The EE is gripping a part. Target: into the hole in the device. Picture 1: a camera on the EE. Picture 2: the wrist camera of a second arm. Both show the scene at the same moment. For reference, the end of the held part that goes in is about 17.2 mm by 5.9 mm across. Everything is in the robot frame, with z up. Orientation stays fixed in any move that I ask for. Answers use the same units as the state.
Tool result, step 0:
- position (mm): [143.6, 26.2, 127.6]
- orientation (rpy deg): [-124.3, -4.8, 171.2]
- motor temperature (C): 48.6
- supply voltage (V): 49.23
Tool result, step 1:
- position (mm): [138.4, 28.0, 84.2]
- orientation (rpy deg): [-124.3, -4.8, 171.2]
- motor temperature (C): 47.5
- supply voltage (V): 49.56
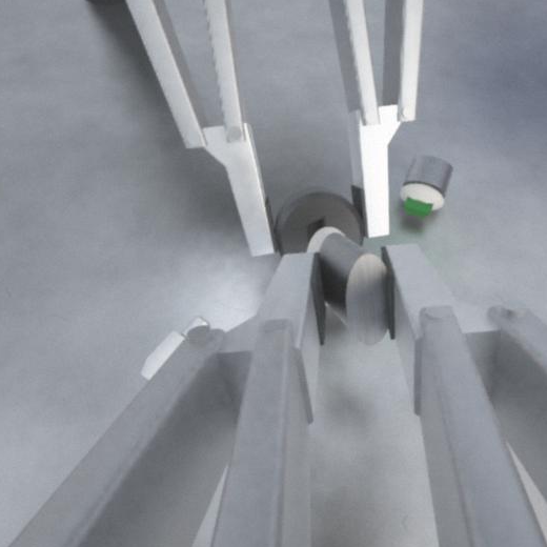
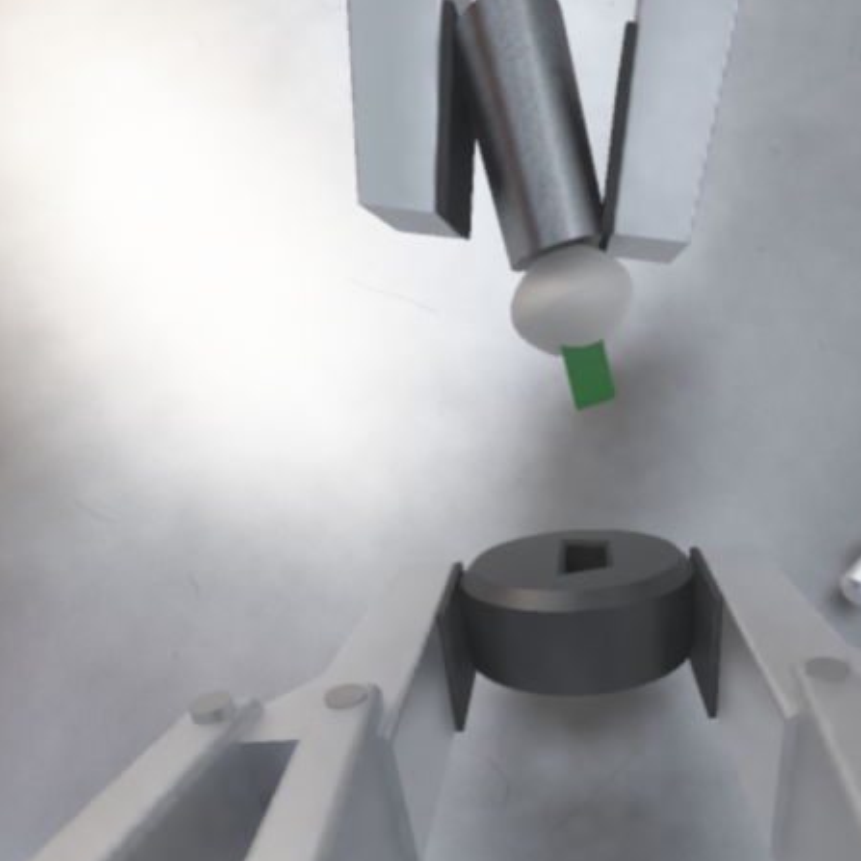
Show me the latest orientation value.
[-124.3, -4.8, 171.2]
